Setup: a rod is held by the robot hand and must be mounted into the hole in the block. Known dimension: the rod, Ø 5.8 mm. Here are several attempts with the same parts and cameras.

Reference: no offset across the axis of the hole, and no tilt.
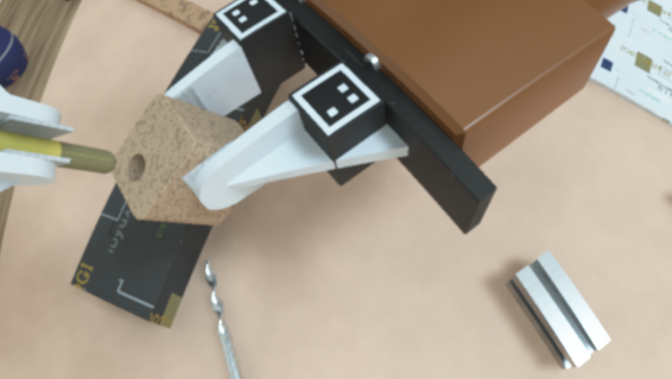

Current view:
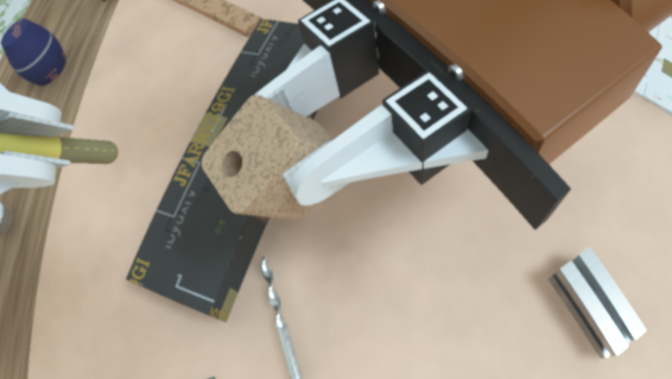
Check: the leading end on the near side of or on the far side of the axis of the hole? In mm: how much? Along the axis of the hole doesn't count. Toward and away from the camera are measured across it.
far side, 14.7 mm
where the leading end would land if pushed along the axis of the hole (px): (193, 168)
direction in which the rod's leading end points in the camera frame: [0.45, -0.11, 0.89]
